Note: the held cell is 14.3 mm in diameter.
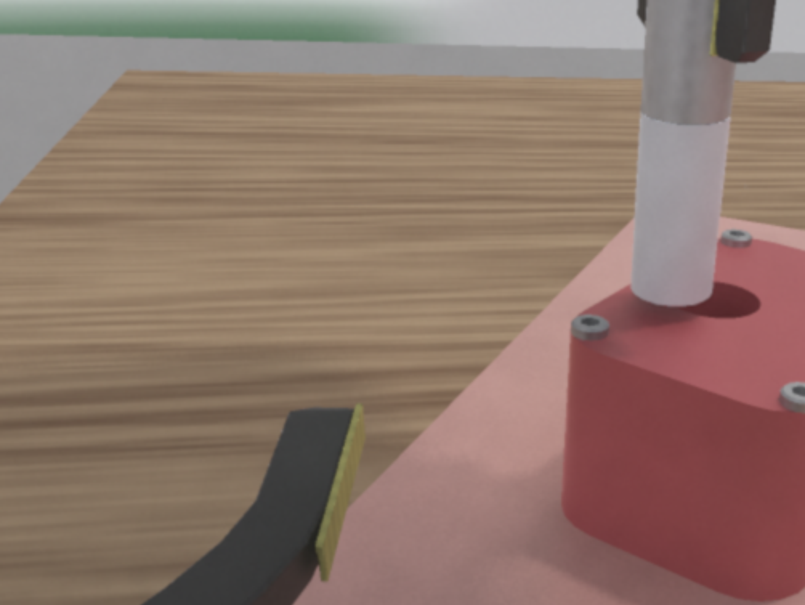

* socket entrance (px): (714, 299)
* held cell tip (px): (671, 289)
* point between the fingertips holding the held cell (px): (697, 44)
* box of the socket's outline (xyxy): [668, 280, 760, 318]
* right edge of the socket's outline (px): (761, 304)
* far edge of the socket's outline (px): (715, 281)
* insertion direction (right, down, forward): [-0.05, 0.86, 0.51]
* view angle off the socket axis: 67°
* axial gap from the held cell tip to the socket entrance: 2.9 mm
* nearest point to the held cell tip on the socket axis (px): (716, 283)
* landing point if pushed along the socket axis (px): (669, 305)
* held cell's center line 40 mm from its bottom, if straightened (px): (696, 51)

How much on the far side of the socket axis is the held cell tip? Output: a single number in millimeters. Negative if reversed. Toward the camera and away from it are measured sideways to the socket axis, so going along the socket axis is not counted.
-4.8

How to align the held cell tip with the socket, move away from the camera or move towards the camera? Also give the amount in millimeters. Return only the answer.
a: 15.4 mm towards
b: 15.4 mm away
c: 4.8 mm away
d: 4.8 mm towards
c

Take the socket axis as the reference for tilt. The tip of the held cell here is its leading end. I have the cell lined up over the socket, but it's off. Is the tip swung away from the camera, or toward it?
Away from the camera.

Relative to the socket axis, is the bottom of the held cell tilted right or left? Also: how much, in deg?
right, 1°

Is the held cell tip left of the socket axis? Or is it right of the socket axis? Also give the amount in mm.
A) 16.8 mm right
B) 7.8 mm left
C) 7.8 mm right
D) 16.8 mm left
B

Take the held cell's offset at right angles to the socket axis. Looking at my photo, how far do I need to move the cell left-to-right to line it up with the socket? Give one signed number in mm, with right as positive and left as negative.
+7.8 mm
